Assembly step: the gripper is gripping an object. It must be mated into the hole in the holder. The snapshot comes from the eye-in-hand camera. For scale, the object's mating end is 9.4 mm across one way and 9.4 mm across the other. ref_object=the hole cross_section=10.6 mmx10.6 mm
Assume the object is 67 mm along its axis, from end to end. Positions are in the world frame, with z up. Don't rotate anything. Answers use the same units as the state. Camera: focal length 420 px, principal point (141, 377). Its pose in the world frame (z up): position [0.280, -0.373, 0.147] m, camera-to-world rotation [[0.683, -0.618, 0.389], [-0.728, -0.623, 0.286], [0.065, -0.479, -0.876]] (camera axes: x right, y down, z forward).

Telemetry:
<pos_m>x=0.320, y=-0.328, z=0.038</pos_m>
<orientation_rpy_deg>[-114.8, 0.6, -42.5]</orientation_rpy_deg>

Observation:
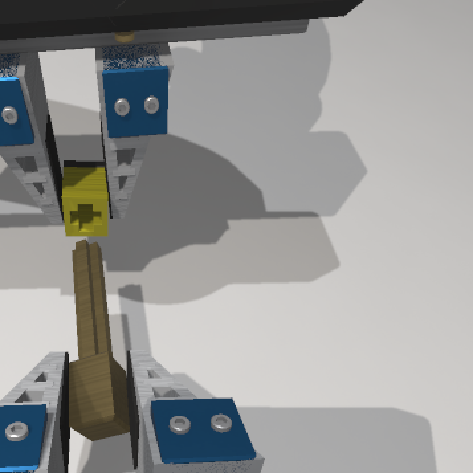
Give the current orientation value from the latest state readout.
[-114.8, 0.6, -42.5]
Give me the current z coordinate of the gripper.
0.038
